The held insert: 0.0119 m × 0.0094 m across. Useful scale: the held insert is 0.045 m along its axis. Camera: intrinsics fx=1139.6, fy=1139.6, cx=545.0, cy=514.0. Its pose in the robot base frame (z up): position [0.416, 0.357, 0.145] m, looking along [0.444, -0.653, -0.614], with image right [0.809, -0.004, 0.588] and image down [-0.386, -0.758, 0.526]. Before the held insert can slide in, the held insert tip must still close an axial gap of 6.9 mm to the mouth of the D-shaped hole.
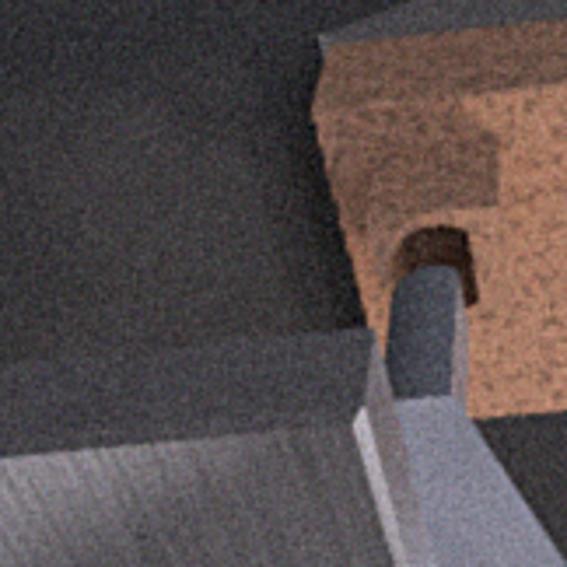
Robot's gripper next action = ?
It's lined up and straight, so guide it straight in.
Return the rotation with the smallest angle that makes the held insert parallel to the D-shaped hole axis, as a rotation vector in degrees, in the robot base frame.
[0, 0, 0]
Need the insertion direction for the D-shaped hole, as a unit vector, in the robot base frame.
[0.57, 0.07, -0.82]
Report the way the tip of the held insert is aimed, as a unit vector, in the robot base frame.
[0.57, 0.07, -0.82]
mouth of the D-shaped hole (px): (442,270)
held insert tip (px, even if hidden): (438,303)
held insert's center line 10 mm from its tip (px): (434,349)
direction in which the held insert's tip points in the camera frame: [-0.02, -0.70, 0.71]
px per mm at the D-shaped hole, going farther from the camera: 6.5
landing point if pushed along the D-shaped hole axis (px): (440,273)
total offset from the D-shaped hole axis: 1 mm
